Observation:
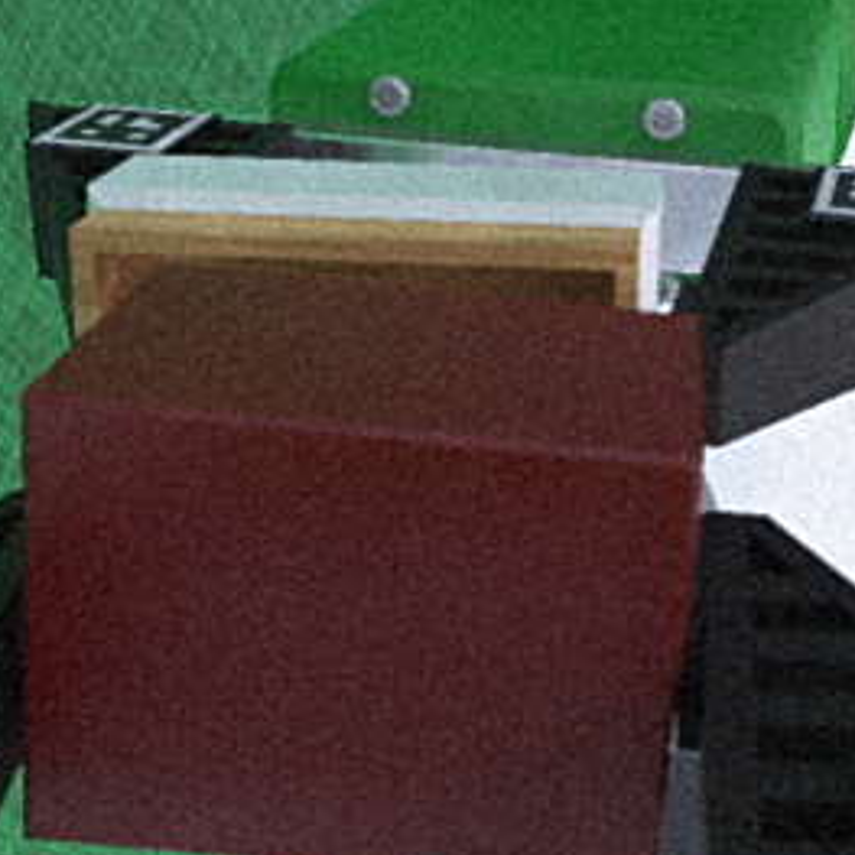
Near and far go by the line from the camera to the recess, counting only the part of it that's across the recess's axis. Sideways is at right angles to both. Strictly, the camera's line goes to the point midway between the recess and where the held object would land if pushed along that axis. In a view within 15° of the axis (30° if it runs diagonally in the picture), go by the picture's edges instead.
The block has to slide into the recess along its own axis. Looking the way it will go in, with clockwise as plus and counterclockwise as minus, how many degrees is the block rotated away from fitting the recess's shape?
+4°
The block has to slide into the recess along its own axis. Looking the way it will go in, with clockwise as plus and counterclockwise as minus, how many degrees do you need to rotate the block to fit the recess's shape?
-4°
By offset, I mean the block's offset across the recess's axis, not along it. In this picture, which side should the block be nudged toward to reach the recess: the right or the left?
It should be nudged toward the left.
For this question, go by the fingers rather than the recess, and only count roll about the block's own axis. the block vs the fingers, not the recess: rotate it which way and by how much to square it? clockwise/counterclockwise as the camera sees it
counterclockwise, 4°
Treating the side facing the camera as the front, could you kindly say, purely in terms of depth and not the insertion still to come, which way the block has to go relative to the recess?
Toward the back
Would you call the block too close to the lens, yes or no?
Yes
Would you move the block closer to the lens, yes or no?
No
